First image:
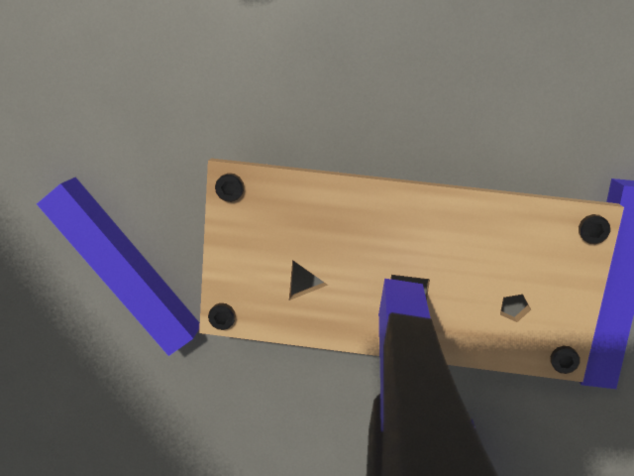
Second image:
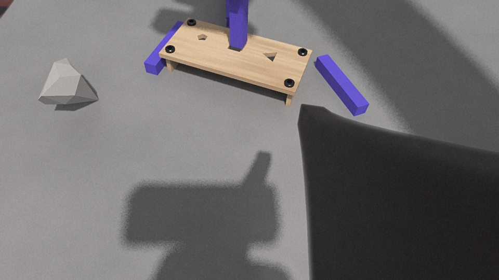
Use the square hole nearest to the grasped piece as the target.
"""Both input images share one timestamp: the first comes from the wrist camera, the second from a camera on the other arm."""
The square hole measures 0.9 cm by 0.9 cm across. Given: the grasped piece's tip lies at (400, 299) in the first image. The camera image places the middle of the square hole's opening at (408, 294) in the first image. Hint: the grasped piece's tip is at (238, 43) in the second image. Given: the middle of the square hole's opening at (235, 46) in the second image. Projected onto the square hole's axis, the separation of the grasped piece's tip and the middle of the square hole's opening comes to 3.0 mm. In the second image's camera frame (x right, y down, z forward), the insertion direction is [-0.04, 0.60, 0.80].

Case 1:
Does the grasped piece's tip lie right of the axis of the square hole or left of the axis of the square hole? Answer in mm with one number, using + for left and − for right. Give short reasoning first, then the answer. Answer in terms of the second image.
Leading end at (238, 43), square hole at (235, 46)
Gap along the axis ≈ 3.0 mm
Pushed straight in, it lands at (238, 46)
Its miss has a component of 2.7 px right
Scale that way ≈ 1.48 px/mm
Offset = 2.7 / 1.48 = 1.8 mm
So: -1.8
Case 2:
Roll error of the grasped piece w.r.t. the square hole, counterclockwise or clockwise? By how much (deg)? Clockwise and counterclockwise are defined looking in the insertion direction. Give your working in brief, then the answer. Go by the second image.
Across its leading end, its midline runs from (232, 41) to (244, 45)
Matched to the square hole, that would run from (232, 41) to (244, 44)
So it's rolled about 2° clockwise
So: clockwise, 2 deg
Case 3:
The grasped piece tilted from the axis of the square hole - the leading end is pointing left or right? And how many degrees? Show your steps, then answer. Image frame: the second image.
Leading end at (238, 43)
30 mm back along its center line: (238, 3)
If it were straight, that would be at (239, 2)
The difference has a component of 0.7 px left
At about 1.68 px/mm, that's 0.7 / 1.68 = 0.4 mm
Its back end leans asin(0.4 / 30) = 1° that way, so its leading end points right
So: right, 1 deg
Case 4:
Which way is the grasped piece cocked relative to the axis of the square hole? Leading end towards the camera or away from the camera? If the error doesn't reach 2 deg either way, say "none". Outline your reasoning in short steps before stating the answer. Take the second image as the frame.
If it were straight, the grasped piece would be seen about 52° from end-on
It's seen about 51° from end-on
Its back end leans 52 - 51 = 1° towards the camera, so its leading end points away from the camera
So: none
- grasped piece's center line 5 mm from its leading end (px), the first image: (401, 306)
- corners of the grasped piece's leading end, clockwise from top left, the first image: (384, 278), (422, 284), (416, 319), (378, 313)
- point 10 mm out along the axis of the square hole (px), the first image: (410, 311)
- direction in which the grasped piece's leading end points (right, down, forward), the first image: [0.08, -0.25, 0.96]
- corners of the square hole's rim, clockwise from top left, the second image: (232, 40), (244, 44), (239, 52), (227, 48)
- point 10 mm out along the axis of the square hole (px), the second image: (236, 33)
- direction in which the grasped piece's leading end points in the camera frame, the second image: [-0.03, 0.57, 0.82]
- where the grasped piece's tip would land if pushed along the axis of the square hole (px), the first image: (400, 294)
